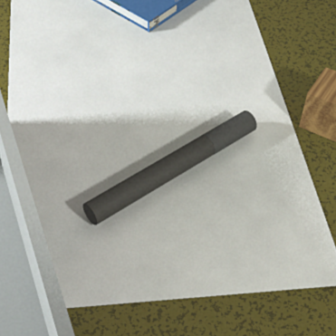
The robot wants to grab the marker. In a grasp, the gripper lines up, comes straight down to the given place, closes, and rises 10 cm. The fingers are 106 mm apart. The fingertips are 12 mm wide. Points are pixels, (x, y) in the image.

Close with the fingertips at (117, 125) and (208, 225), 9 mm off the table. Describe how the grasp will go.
It's held firmly, and lifts cleanly.
